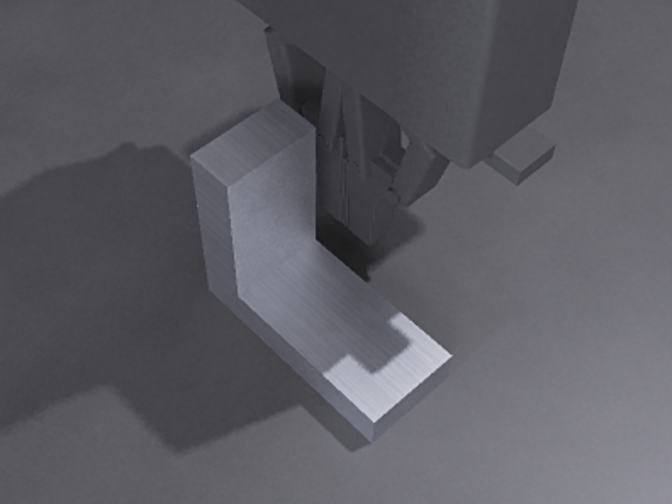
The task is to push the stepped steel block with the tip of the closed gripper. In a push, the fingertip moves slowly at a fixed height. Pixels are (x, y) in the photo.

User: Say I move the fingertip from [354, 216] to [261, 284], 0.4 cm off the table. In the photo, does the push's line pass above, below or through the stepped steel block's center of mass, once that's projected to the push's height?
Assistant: Above it

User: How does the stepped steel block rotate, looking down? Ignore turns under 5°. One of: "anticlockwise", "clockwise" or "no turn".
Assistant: anticlockwise
